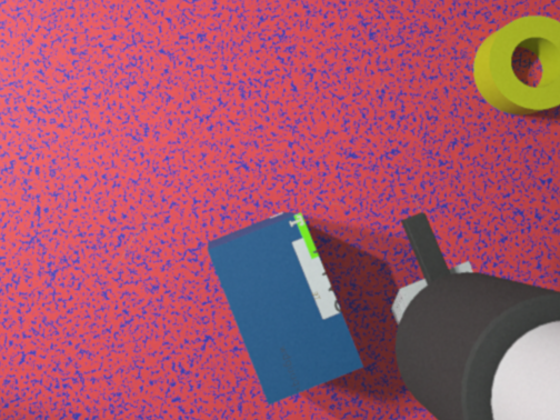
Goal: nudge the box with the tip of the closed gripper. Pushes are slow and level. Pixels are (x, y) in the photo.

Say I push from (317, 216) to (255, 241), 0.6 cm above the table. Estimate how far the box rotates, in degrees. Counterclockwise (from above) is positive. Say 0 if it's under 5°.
14
